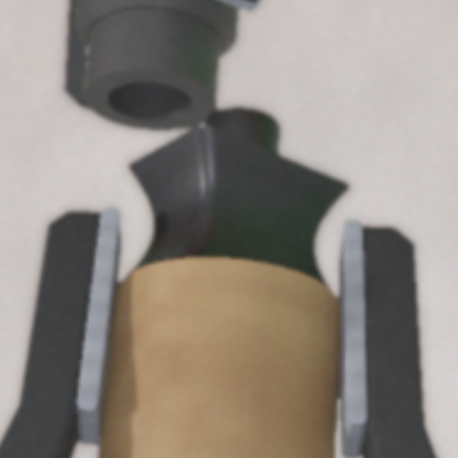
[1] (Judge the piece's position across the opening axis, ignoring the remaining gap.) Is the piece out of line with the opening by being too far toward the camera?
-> Yes
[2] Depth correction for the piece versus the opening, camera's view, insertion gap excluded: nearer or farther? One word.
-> farther
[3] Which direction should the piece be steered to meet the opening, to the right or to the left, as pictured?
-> It should be steered to the left.
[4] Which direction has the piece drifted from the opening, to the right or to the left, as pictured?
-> It has drifted to the right.
